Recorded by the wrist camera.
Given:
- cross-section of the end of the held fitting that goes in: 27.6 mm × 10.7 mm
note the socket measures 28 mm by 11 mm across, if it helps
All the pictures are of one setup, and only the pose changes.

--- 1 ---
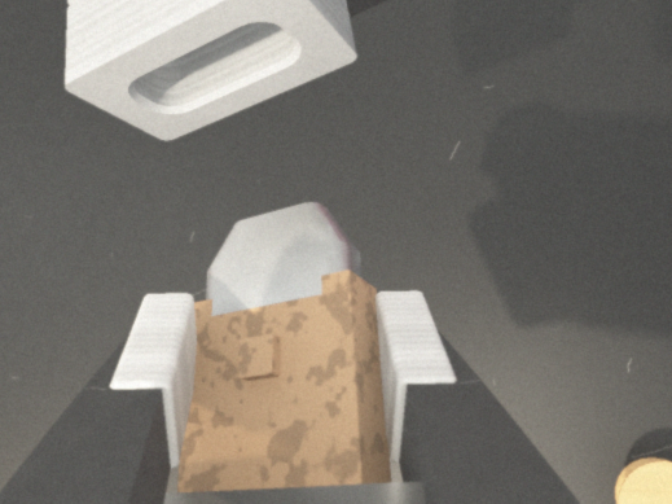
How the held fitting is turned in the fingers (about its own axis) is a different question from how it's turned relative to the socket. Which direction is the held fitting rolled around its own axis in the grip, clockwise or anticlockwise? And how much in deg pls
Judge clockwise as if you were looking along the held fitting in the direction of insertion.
Anticlockwise, 31°
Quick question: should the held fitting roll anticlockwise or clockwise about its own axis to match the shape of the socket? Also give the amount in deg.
Anticlockwise, 1°
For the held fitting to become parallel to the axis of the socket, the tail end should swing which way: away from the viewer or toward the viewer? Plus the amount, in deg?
Away, 5°
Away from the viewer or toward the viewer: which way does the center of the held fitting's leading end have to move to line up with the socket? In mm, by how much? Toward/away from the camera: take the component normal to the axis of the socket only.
Toward, 18.4 mm
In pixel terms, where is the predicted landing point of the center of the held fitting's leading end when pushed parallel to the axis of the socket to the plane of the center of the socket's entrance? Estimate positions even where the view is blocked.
(270, 125)
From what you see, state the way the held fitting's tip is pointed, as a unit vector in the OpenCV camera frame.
[-0.02, -0.88, 0.47]

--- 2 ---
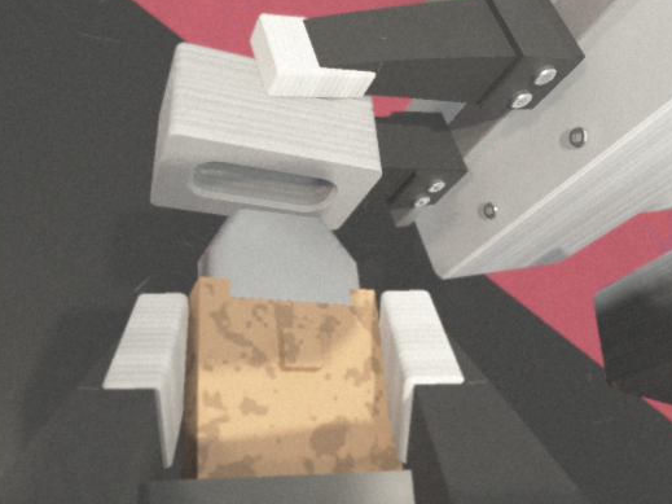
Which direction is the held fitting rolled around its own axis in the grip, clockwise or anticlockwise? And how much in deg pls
Clockwise, 20°
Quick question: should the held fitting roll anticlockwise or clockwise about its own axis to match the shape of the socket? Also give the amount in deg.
Anticlockwise, 1°
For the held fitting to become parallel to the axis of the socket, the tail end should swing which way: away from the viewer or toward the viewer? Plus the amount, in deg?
Away, 1°
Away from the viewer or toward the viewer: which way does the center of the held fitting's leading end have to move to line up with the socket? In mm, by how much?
Away, 5.7 mm
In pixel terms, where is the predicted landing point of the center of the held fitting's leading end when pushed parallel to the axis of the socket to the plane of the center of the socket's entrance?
(275, 172)
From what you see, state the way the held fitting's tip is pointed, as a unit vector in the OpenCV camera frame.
[-0.09, -0.84, 0.54]

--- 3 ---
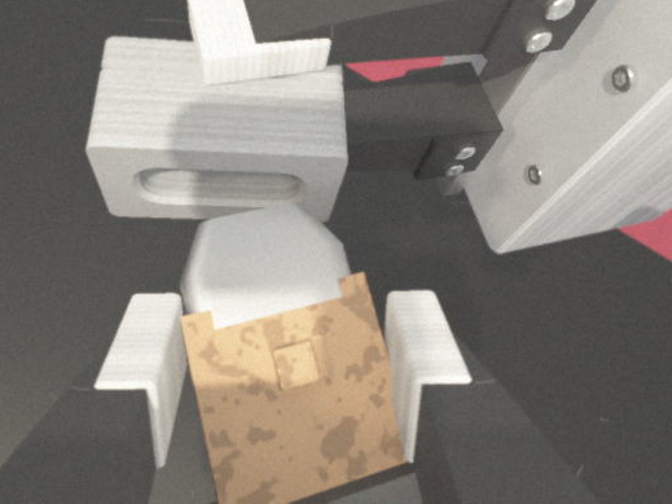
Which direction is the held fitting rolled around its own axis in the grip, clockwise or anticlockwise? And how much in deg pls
Clockwise, 10°
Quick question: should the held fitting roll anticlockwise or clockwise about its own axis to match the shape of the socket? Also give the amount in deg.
Anticlockwise, 3°
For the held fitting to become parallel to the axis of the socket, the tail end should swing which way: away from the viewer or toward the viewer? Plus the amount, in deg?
Toward, 12°
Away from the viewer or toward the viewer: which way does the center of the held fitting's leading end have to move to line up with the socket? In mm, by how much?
Away, 1.3 mm
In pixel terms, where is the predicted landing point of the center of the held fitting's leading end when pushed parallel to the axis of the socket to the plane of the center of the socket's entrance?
(251, 186)
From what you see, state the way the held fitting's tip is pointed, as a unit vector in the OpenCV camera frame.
[-0.26, -0.94, 0.23]

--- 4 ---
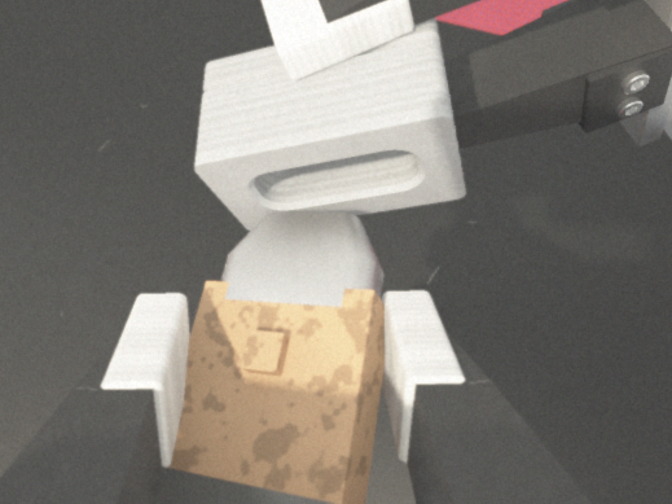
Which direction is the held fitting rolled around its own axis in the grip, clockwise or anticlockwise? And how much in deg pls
Anticlockwise, 24°
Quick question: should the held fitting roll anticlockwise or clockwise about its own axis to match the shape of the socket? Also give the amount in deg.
Clockwise, 3°
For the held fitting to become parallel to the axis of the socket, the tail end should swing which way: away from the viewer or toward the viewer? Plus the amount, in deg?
Toward, 3°
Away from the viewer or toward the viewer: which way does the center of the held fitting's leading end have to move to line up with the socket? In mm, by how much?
Toward, 8.0 mm
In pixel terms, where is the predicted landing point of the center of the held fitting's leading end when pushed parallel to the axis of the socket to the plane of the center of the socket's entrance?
(313, 206)
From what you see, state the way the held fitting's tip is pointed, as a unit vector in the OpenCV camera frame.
[0.19, -0.87, 0.46]
